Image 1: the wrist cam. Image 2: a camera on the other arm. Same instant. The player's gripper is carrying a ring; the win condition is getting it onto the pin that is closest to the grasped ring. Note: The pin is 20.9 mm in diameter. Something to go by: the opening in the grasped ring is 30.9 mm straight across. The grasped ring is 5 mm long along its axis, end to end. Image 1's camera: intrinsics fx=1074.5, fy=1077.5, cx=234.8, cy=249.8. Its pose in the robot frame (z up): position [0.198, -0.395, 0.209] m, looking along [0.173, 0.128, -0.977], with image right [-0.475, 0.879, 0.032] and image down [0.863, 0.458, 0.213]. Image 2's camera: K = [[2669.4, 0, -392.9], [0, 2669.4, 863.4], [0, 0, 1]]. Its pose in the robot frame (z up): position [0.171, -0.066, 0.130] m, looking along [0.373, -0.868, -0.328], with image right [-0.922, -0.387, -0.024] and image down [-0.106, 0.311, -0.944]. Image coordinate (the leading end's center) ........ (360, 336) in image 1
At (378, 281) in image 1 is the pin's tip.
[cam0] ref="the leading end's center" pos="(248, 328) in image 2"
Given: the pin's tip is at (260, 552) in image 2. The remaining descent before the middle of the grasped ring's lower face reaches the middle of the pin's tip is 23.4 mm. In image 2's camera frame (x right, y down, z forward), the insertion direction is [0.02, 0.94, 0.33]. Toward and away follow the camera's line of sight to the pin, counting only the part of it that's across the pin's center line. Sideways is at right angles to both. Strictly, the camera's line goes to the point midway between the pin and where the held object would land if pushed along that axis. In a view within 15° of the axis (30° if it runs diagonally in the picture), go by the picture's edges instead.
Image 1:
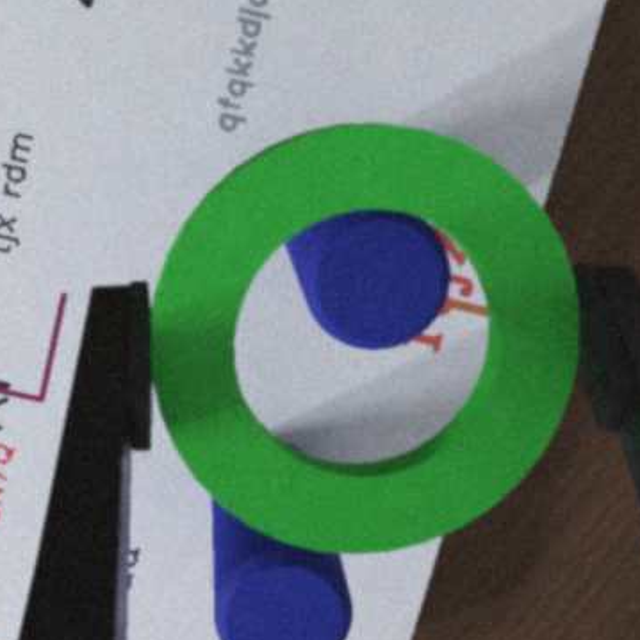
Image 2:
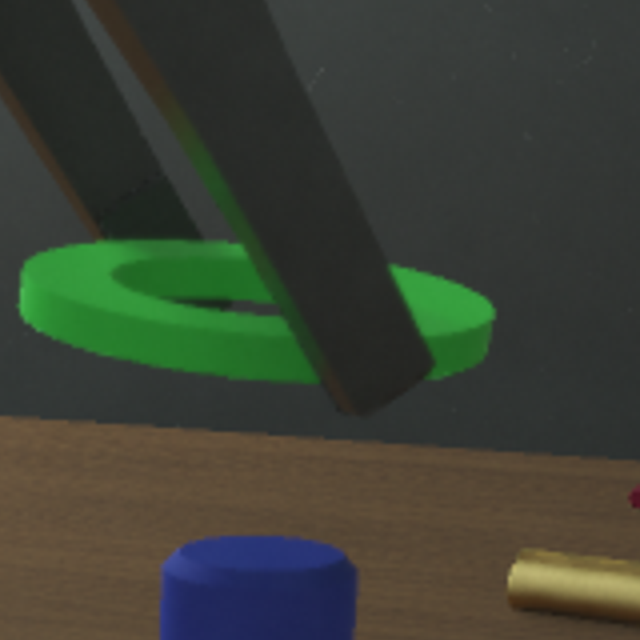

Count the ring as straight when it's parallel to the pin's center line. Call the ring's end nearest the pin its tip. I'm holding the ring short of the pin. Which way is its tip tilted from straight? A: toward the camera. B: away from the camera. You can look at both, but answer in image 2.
B

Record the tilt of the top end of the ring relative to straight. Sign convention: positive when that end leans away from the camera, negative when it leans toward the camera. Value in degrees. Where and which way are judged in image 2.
-4°

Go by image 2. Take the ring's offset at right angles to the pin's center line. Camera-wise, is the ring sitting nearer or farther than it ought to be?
farther

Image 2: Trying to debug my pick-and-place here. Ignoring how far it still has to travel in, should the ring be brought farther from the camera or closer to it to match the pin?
Closer

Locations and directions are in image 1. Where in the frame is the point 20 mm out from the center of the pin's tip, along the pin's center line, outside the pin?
(405, 321)

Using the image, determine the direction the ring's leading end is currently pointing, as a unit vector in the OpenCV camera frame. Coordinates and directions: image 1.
[-0.12, -0.15, 0.98]

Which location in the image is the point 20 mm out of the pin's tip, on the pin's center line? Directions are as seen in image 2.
(271, 368)

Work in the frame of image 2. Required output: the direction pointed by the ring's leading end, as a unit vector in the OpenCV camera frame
[-0.05, 0.91, 0.41]

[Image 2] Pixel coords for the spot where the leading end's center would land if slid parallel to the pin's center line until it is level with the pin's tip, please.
(237, 541)

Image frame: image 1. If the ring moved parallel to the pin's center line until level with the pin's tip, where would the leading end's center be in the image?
(336, 286)
